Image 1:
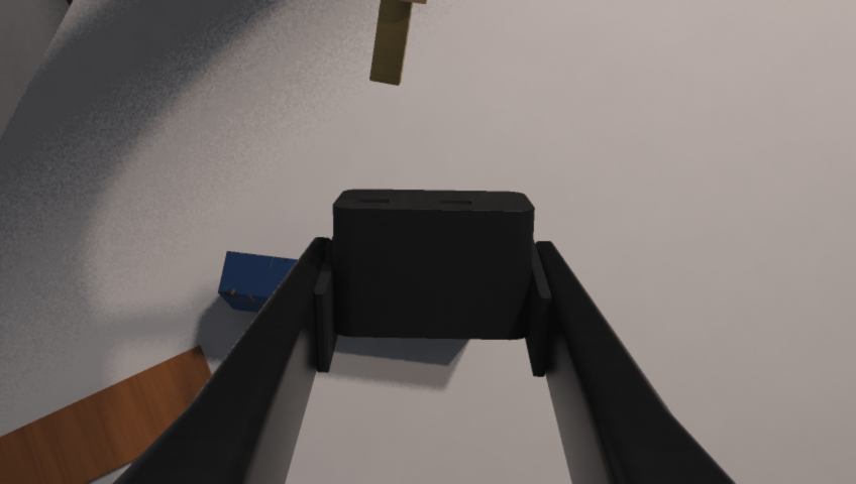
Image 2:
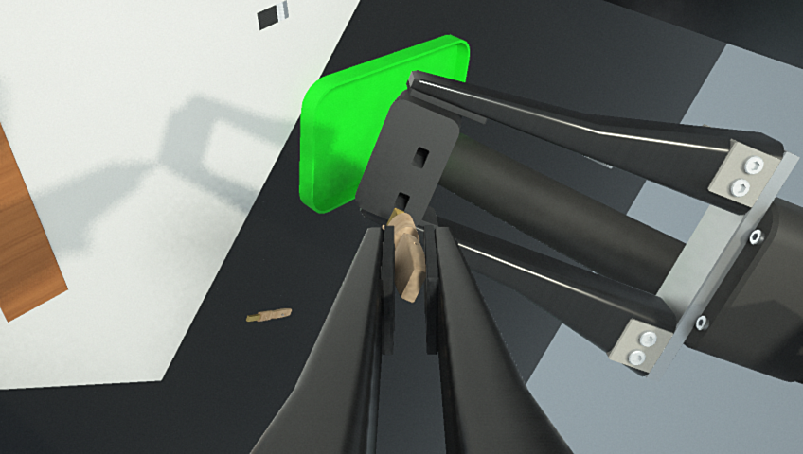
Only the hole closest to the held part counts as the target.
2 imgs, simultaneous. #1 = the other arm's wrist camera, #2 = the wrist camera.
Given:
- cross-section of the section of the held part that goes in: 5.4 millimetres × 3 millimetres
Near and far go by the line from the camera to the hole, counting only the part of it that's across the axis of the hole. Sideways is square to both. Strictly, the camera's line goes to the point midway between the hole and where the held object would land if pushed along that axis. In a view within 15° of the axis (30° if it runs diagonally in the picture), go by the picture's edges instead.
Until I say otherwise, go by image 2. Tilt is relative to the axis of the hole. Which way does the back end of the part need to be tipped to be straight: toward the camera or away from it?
The back end needs to be tipped away from the camera.
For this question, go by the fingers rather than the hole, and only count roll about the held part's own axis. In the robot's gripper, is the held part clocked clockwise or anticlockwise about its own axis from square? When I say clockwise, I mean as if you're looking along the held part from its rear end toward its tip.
clockwise
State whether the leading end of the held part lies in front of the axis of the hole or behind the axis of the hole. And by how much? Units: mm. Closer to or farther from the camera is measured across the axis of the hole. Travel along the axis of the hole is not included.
in front, 2 mm
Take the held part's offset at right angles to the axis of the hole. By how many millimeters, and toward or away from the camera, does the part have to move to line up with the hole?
2 mm away from the camera.
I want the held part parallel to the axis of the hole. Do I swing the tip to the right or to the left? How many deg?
right, 8°
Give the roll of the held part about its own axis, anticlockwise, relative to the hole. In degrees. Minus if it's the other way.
-3
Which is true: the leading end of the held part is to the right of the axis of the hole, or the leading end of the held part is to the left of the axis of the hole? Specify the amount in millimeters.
0 mm
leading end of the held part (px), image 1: [385, 82]
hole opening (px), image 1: [372, 200]
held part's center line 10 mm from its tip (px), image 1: [393, 24]
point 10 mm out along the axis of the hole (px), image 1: [372, 146]
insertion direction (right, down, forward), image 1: [-0.01, 0.98, 0.21]
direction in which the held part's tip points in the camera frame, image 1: [-0.16, 0.92, 0.35]
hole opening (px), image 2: [401, 202]
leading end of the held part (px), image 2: [395, 218]
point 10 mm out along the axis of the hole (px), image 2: [397, 212]
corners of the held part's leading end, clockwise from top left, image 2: [394, 207], [404, 211], [396, 229], [386, 224]
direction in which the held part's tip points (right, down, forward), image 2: [-0.07, -0.23, 0.97]
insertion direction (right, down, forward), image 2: [0.12, -0.31, 0.94]
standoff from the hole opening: 21 mm
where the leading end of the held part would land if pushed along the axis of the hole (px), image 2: [404, 196]
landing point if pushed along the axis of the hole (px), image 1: [384, 201]
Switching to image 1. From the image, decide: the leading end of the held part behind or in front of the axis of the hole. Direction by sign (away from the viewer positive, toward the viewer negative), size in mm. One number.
0
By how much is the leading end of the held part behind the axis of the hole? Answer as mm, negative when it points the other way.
0
